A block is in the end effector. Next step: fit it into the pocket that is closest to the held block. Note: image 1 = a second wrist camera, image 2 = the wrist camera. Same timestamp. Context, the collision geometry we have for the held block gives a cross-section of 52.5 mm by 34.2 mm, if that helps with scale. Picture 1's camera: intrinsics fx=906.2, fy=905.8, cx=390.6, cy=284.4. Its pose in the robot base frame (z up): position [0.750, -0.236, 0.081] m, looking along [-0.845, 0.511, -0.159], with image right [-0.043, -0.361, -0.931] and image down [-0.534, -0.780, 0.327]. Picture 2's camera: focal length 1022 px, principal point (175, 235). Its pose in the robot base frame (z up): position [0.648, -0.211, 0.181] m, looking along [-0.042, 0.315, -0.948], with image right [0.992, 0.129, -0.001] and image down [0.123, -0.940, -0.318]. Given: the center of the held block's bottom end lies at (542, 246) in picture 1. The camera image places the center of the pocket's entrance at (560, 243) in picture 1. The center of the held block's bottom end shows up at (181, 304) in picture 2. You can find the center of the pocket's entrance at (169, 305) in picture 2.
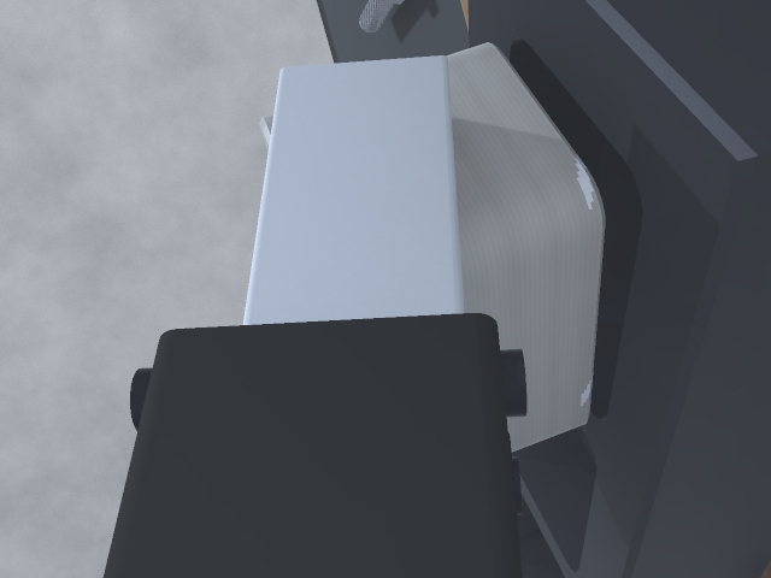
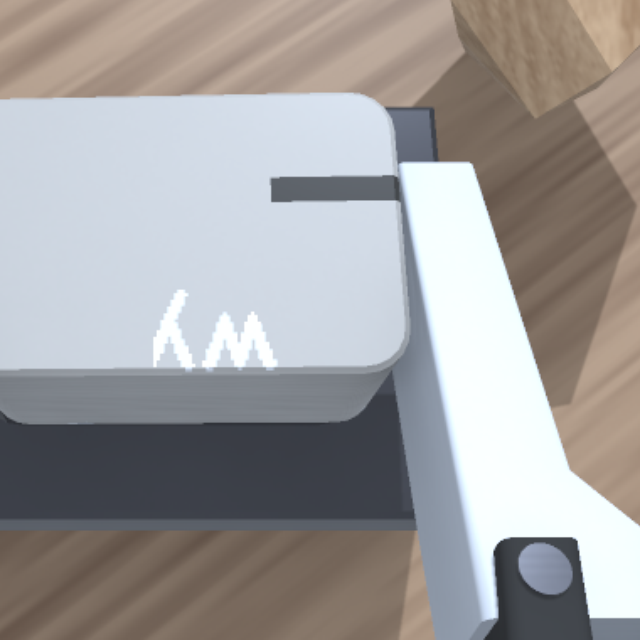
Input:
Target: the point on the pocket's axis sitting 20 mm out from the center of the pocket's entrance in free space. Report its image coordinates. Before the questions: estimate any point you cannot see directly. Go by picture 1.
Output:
(431, 288)

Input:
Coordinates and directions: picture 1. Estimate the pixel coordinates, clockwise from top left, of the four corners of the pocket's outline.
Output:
(510, 21), (648, 188), (603, 433), (506, 276)

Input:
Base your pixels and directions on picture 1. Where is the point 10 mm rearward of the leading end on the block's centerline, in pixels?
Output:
(476, 269)

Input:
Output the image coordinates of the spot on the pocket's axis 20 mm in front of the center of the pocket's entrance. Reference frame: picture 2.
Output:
(168, 266)

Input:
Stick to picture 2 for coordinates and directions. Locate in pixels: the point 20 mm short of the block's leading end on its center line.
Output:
(175, 260)

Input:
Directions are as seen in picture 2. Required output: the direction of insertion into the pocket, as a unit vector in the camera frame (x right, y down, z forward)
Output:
[0.00, 0.32, 0.95]

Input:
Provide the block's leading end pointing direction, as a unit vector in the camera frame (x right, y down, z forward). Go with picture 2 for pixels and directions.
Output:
[0.04, 0.34, 0.94]

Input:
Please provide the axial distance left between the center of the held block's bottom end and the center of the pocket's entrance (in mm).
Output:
3.4 mm

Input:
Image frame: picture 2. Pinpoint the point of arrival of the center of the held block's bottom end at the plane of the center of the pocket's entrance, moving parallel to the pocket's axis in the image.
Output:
(181, 310)

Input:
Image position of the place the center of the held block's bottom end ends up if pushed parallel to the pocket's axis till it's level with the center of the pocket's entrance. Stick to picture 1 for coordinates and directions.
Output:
(563, 238)

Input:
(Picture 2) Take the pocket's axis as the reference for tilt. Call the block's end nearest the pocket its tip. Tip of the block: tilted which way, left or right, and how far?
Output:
2° to the right

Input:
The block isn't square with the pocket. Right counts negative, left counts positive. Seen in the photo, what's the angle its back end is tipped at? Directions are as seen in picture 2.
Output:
2°

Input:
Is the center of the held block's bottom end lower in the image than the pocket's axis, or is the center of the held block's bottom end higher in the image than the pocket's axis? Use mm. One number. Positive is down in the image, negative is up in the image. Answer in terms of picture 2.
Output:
0.7

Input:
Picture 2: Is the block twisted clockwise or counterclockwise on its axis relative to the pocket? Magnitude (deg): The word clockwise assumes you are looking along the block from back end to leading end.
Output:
0°

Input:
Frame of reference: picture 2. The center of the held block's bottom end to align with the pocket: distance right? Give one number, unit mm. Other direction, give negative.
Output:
-1.8

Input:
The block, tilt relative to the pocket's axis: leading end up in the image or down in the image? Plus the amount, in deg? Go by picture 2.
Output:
Down, 2°

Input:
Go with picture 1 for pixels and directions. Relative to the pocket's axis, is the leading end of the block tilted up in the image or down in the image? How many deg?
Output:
0°

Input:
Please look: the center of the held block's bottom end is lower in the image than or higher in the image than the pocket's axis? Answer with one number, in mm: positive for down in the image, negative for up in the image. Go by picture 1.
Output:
-0.5
